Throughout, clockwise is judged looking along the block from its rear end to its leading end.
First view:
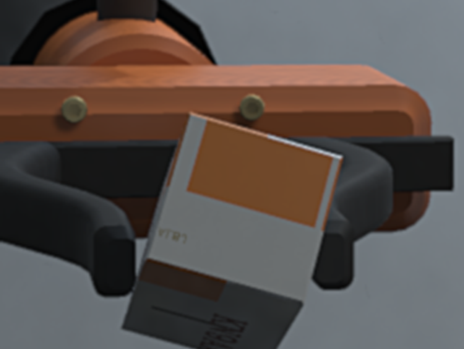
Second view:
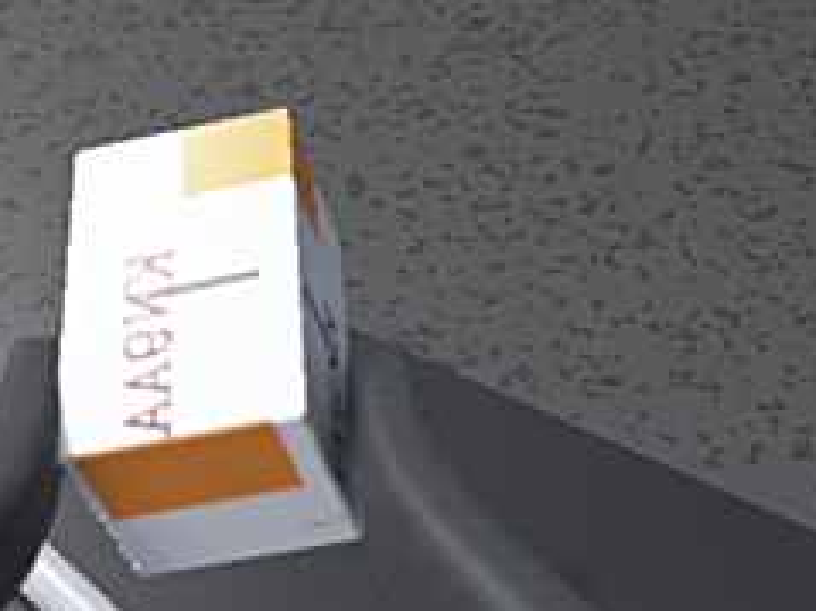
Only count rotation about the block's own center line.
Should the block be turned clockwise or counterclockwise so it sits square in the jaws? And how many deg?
Clockwise, 18°
